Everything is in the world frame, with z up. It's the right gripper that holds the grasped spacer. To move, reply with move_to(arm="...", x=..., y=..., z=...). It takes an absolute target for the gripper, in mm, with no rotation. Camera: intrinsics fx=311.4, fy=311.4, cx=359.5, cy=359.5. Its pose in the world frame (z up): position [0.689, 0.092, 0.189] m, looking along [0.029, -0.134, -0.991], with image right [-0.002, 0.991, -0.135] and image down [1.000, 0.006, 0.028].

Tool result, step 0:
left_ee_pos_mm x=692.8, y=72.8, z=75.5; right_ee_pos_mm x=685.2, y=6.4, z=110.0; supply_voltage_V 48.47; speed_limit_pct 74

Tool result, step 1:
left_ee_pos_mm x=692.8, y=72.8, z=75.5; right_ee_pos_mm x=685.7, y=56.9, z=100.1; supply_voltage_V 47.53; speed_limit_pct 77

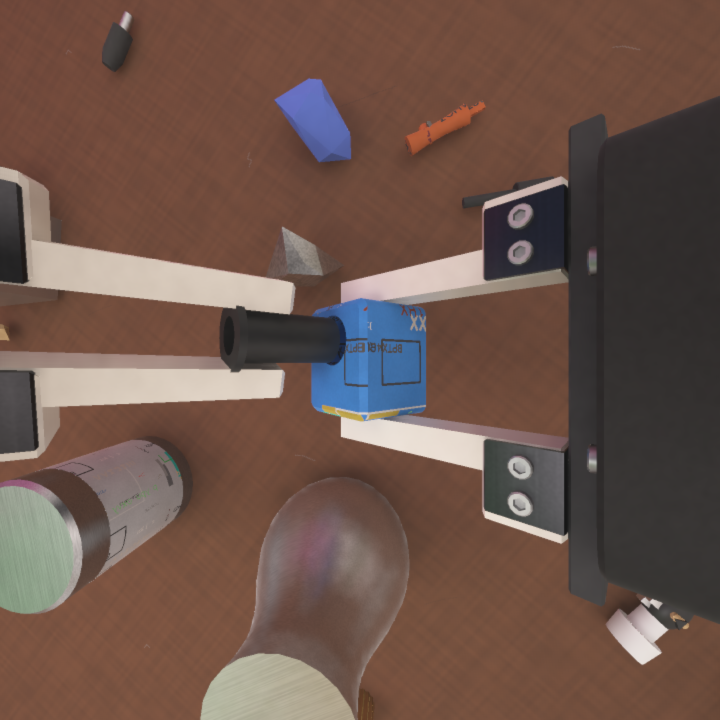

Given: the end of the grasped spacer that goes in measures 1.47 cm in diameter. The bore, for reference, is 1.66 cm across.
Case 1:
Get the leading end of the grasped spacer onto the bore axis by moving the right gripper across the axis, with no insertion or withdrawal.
move_to(arm="right", x=685.7, y=56.9, z=100.1)

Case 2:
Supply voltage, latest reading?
47.53 V

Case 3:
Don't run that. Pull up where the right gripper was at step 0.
x=685.2, y=6.4, z=110.0
